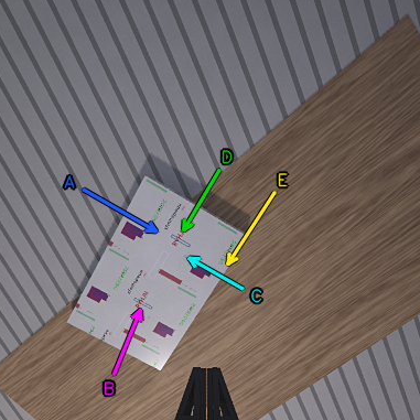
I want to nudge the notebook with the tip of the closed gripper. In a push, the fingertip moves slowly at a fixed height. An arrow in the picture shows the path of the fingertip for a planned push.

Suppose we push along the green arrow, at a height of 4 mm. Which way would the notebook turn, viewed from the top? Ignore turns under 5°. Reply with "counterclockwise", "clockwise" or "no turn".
no turn

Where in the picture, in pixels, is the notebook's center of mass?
(154, 278)

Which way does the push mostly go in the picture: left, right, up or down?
down

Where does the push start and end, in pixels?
From (219, 170) to (183, 230)
